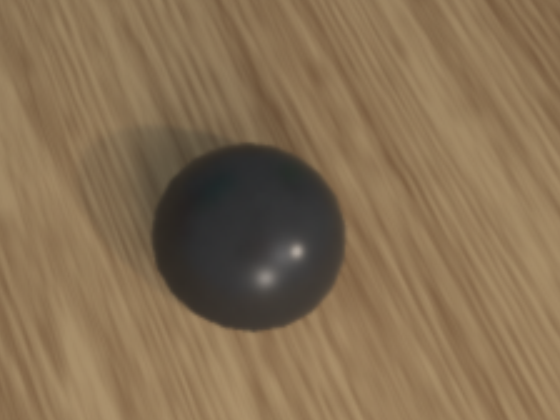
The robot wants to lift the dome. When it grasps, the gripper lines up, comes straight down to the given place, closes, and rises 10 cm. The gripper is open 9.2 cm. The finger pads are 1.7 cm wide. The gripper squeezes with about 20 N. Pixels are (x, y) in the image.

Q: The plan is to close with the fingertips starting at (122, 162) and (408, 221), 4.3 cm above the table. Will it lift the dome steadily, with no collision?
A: No
